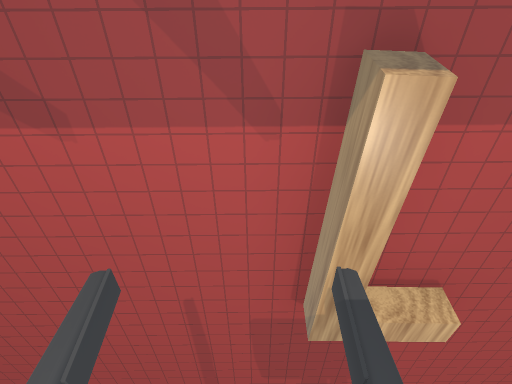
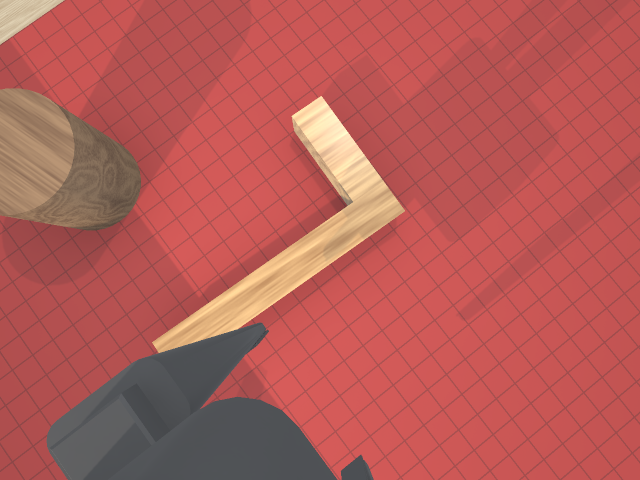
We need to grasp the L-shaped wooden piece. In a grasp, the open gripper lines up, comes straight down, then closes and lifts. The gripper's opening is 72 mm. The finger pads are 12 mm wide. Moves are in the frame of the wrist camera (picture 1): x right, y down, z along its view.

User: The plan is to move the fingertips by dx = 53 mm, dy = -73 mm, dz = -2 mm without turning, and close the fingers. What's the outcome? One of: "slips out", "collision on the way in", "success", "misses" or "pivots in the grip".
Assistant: success

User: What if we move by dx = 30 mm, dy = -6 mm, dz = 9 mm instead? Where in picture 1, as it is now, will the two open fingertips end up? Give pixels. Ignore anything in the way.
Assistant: [209, 256] and [410, 254]

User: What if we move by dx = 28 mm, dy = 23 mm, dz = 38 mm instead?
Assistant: [215, 308] and [376, 306]
